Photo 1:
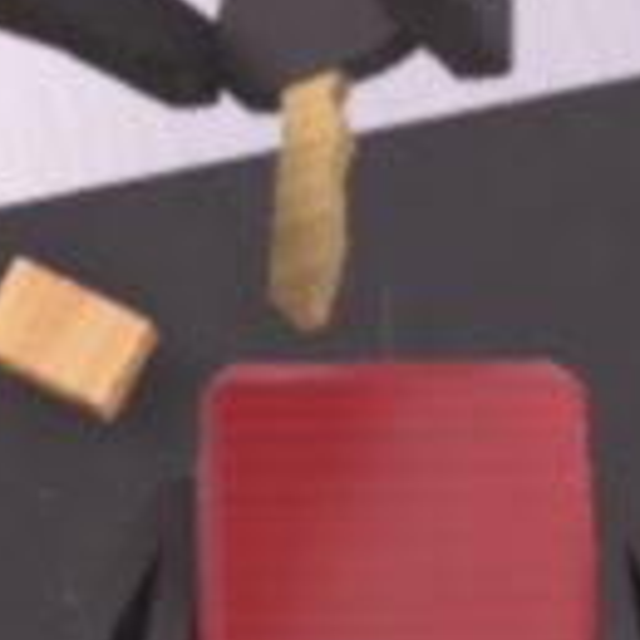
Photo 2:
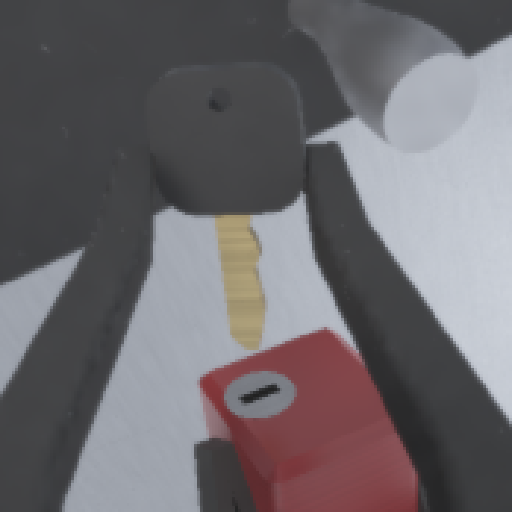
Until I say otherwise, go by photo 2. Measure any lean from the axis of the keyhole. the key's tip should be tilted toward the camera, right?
no
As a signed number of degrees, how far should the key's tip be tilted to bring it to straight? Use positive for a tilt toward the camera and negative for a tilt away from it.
-8°
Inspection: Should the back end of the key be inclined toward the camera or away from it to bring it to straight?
The back end should be inclined 8° toward the camera.
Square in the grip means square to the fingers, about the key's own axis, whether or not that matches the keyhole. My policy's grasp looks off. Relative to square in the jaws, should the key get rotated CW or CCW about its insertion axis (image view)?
CCW
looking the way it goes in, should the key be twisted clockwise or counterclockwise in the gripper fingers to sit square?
counterclockwise
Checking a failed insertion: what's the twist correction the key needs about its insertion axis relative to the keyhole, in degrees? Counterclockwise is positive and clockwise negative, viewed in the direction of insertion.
34°
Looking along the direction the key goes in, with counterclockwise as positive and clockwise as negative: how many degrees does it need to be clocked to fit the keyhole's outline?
34°
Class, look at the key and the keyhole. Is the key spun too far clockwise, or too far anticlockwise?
clockwise
